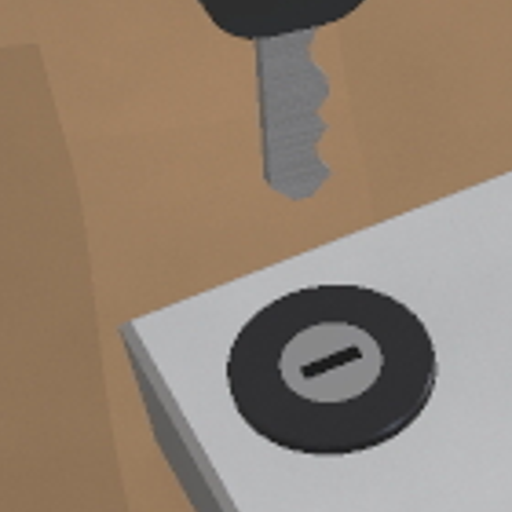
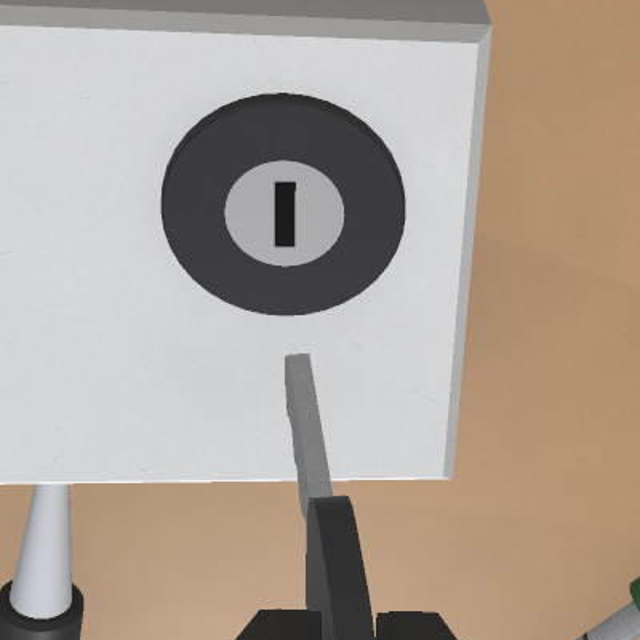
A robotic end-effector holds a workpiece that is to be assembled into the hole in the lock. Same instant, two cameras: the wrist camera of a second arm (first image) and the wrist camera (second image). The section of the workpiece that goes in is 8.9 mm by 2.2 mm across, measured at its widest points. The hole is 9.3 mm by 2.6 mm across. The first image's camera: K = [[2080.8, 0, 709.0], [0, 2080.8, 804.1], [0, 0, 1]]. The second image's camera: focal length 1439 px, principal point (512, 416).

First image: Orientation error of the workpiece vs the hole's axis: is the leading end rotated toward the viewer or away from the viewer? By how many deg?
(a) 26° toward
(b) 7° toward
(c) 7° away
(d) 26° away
b
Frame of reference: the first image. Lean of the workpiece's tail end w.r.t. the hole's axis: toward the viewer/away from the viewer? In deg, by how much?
Away, 7°
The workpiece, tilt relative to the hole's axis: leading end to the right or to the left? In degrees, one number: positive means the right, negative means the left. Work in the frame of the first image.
-7
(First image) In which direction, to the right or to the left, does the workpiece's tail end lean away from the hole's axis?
Right
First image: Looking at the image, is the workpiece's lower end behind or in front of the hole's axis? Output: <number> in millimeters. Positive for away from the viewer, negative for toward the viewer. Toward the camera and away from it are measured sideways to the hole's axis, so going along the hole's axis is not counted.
+0.9
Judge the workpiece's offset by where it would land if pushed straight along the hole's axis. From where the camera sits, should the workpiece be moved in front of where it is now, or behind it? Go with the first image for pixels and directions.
in front
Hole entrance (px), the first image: (331, 362)
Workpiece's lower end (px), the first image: (299, 193)
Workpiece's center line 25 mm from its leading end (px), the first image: (290, 27)
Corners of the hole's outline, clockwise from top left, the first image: (298, 367), (355, 344), (363, 356), (306, 380)
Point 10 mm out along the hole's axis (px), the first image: (322, 317)
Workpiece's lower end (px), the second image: (295, 366)
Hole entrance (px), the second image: (285, 214)
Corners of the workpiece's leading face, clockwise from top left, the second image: (284, 357), (305, 356), (305, 374), (284, 375)
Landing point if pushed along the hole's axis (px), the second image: (291, 218)
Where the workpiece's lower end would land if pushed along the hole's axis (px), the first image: (331, 357)
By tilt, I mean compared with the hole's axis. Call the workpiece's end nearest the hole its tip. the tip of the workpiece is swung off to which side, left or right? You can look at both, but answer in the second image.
left
